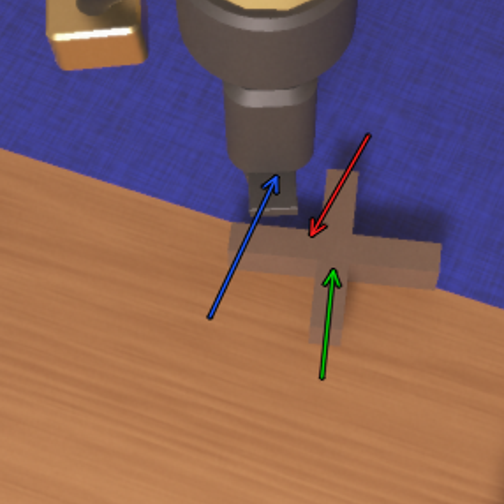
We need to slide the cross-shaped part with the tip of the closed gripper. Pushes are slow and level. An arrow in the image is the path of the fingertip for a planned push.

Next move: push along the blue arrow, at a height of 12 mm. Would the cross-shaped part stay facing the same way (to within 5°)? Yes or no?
No

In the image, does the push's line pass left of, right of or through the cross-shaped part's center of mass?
Left of it

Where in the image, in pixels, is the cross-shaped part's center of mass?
(333, 256)

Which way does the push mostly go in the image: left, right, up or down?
up

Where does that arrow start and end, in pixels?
From (209, 317) to (276, 177)
